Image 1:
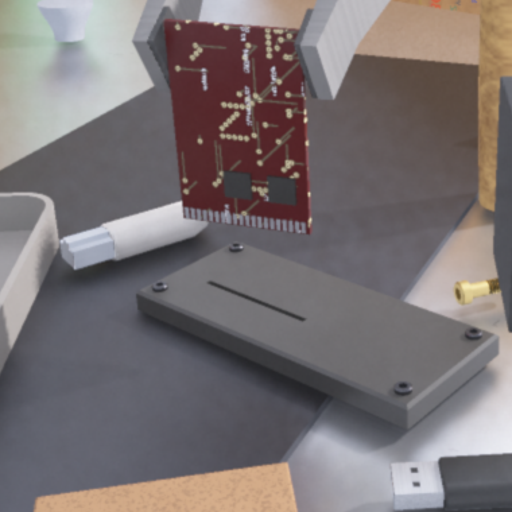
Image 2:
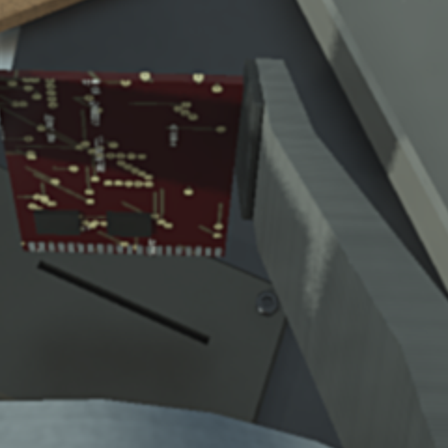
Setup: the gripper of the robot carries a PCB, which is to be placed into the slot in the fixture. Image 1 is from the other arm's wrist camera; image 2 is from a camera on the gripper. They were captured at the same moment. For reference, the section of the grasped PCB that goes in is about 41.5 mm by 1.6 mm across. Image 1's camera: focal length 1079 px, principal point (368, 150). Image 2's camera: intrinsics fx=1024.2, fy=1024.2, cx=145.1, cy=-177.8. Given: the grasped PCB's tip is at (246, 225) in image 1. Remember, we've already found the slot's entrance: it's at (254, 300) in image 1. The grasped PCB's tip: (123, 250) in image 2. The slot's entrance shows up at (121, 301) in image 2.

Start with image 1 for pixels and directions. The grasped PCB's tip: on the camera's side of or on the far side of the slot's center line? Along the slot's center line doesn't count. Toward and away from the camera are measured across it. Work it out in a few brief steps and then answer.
Image 1: tip at (246, 225), slot at (254, 300)
Image 2: tip at (123, 250), slot at (121, 301)
Let g be the gap along the axis, d the offset away from image 1's camera, and s the offset to the right in image 1
s ≈ -0.9 mm
In image 1 it looks 22.7 mm out along the axis: 0.88 g + 0.48 d = 22.7
In image 2 it looks 9.6 mm out along the axis: 0.33 g - 0.88 d - 0.34 s = 9.6
Solving: g = 26.2 mm, d = -0.7 mm
=> Camera's side
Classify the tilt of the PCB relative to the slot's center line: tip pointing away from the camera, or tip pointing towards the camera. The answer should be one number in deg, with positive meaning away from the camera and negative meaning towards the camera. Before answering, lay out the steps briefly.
If it were straight, the PCB would be seen about 65° from end-on
It's seen about 62° from end-on
Its back end leans 65 - 62 = 3° towards the camera, so its tip points away from the camera
=> +3
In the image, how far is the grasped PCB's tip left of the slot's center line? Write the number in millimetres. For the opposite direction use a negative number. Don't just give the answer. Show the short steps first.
Tip at (246, 225), slot at (254, 300)
Gap along the axis ≈ 26.3 mm
Pushed straight in, it lands at (252, 301)
Its miss has a component of 2.8 px left
Scale that way ≈ 3.21 px/mm
Offset = 2.8 / 3.21 = 0.9 mm
=> +0.9
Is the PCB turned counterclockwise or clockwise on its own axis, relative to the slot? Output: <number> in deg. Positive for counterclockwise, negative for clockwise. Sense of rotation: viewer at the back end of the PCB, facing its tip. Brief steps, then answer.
Across its tip, its midline runs from (185, 217) to (310, 234)
Matched to the slot, that would run from (199, 207) to (297, 245)
So it's rolled about 21° counterclockwise
=> +21
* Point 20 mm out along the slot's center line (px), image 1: (250, 242)
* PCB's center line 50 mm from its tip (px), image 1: (235, 70)
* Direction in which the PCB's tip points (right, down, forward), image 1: [0.02, 0.91, 0.41]
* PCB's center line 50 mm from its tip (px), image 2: (119, 120)
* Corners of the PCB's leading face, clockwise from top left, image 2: (25, 243), (223, 249), (223, 257), (24, 251)
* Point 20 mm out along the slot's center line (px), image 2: (121, 267)
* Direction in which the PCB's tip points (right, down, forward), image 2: [0.00, 0.73, 0.68]
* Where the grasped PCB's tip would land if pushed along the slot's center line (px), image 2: (123, 296)
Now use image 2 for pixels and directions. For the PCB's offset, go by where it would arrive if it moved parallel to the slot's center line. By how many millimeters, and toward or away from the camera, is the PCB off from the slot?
1.0 mm away from the camera.
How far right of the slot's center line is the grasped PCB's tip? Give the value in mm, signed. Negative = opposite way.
+0.5
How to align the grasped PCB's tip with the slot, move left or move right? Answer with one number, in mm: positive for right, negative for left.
-0.5
